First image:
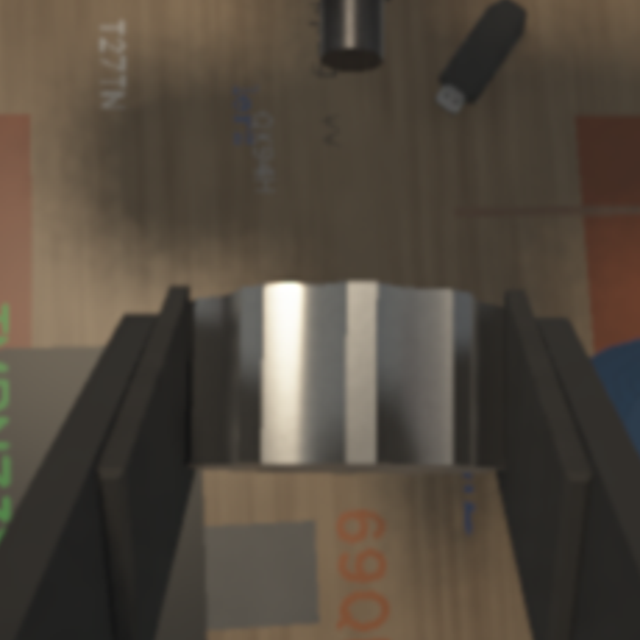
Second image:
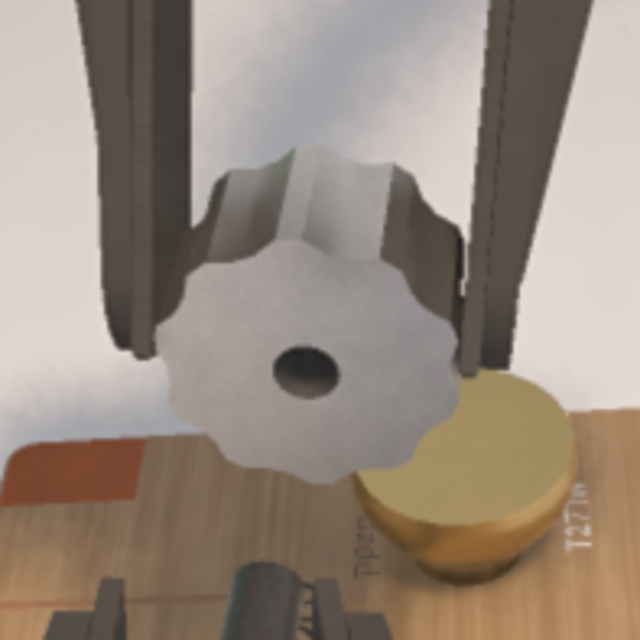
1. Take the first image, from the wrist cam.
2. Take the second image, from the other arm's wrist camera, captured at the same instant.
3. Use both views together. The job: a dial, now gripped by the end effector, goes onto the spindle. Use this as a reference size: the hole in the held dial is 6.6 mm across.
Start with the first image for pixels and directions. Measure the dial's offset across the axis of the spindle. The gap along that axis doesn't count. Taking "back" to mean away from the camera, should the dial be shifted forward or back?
back
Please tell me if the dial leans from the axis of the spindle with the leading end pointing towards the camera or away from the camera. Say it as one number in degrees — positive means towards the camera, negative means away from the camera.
0
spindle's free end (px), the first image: (351, 60)
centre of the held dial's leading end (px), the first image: (347, 313)
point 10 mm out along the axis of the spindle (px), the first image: (350, 158)
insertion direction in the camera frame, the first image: [0.00, -0.99, 0.12]
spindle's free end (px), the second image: (268, 585)
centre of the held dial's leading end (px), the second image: (306, 373)
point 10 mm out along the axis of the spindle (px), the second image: (283, 502)
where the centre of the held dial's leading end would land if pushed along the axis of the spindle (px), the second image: (270, 572)
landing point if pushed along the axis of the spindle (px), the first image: (349, 53)
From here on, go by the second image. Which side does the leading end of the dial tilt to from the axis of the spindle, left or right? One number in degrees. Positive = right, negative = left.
0
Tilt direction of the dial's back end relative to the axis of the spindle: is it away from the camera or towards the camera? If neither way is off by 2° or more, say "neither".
neither
